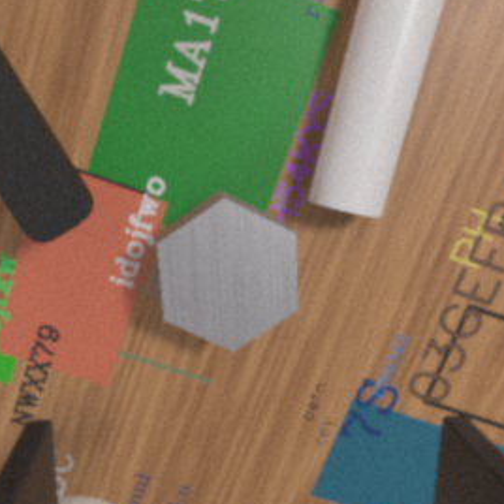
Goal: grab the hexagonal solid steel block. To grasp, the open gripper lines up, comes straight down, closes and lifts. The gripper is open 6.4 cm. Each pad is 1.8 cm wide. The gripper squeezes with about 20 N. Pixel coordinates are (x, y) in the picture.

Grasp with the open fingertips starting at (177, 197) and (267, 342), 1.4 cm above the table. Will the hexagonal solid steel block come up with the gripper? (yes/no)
yes
